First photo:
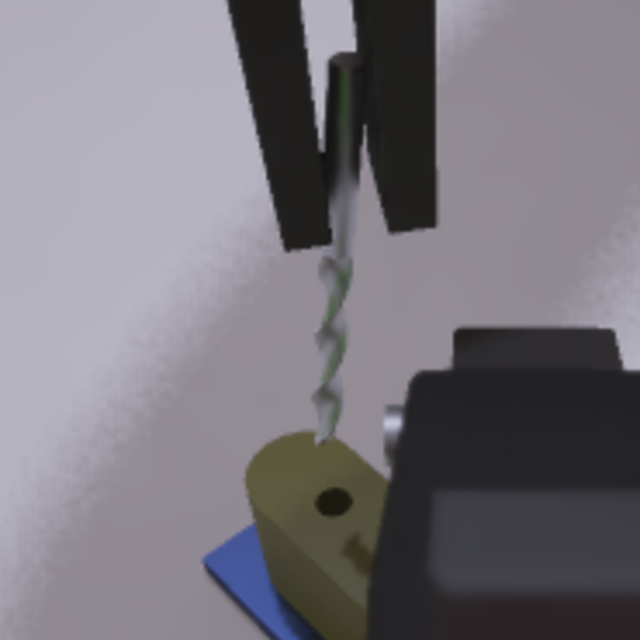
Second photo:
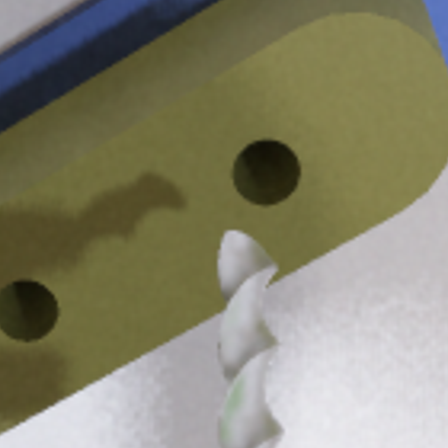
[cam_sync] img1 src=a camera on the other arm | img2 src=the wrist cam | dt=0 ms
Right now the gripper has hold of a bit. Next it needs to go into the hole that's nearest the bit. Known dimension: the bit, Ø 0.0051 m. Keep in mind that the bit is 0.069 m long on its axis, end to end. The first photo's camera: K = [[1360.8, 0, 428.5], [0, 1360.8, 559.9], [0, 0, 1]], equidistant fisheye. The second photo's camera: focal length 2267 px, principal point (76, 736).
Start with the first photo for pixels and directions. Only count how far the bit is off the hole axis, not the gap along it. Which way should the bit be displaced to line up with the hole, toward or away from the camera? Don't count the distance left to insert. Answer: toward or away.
away

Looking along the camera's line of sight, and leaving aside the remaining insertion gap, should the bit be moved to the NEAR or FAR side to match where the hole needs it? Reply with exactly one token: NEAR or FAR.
FAR

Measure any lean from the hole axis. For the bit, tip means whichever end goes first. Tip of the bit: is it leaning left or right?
Left.

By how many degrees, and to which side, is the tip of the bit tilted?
8.5° to the left

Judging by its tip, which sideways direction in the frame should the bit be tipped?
Right
